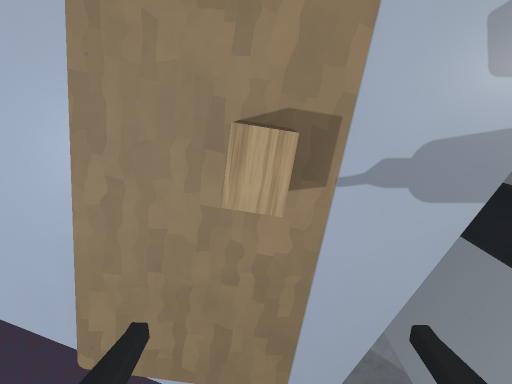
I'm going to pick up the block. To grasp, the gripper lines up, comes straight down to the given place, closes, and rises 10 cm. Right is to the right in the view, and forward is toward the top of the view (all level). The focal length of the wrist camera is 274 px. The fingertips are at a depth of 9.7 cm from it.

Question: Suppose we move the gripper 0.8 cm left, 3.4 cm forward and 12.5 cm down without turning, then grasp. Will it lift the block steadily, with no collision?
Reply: Yes

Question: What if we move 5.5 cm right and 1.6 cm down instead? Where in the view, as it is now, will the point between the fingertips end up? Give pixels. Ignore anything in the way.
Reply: (412, 302)

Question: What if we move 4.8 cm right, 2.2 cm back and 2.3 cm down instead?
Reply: (380, 333)

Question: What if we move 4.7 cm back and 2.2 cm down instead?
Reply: (273, 376)

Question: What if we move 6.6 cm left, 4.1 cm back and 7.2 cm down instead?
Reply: (169, 296)
